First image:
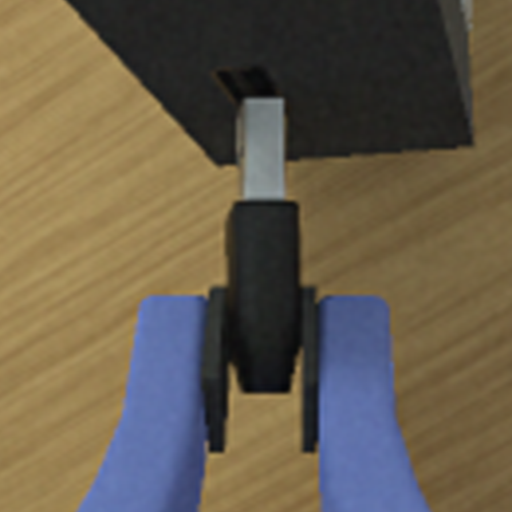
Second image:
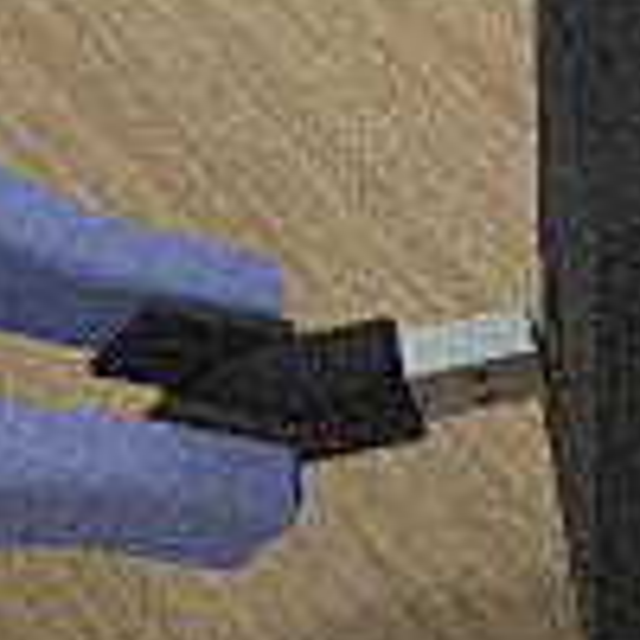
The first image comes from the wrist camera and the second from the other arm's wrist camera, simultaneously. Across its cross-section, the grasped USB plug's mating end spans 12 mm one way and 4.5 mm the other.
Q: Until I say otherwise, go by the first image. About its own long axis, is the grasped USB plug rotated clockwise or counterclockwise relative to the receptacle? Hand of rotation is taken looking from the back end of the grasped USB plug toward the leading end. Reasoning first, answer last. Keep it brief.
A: Across its leading end, its midline runs from (240, 107) to (278, 108)
Matched to the receptacle, that would run from (241, 109) to (278, 106)
So it's rolled about 21° clockwise
Answer: clockwise

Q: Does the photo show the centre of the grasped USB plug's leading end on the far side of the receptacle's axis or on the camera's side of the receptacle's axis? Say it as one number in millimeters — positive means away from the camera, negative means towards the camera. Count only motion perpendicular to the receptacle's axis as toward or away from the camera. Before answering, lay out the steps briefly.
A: The first image: leading end at (259, 107), receptacle at (251, 91)
The second image: leading end at (541, 349), receptacle at (556, 330)
Let g be the gap along the axis, d the offset away from the first image's camera, and s the offset to the right in the first image
s ≈ 0.9 mm
In the first image it looks 1.9 mm out along the axis: 0.92 g + 0.4 d = 1.9
In the second image it looks 1.5 mm across the axis (down is positive): 0.44 d + 0.9 s = 1.5
Solving: g = 1.4 mm, d = 1.6 mm
Answer: 1.6

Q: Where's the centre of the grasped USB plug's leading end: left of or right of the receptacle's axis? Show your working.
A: Leading end at (259, 107), receptacle at (251, 91)
Gap along the axis ≈ 1.4 mm
Pushed straight in, it lands at (259, 97)
Its miss has a component of 7.9 px right
Scale that way ≈ 8.57 px/mm
Offset = 7.9 / 8.57 = 0.9 mm
Answer: right

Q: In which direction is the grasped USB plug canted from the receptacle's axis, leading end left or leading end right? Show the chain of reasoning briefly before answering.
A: Leading end at (259, 107)
30 mm back along its center line: (263, 366)
If it were straight, that would be at (255, 362)
The difference has a component of 8.3 px right
At about 8.97 px/mm, that's 8.3 / 8.97 = 0.9 mm
Its back end leans asin(0.9 / 30) = 2° that way, so its leading end points left
Answer: left

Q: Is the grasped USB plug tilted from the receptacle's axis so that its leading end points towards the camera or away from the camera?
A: towards

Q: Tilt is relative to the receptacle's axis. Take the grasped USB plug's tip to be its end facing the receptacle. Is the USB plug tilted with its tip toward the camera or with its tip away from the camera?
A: It's tilted 10° with its tip toward the camera.

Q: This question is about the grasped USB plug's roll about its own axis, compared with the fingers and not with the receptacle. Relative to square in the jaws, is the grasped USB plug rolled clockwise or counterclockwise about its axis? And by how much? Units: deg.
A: clockwise, 8°
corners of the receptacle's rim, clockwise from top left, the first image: (213, 71), (259, 66), (287, 109), (245, 113)
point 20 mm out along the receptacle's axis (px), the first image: (248, 258)
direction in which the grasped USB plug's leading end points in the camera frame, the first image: [-0.02, -0.99, 0.11]
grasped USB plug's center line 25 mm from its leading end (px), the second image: (267, 408)
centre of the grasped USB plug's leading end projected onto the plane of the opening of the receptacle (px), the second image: (557, 348)

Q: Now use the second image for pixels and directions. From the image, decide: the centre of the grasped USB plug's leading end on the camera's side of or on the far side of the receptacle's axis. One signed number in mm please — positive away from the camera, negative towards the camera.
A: 1.1

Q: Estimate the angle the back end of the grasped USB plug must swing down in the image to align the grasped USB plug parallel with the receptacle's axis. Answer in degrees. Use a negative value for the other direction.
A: -6
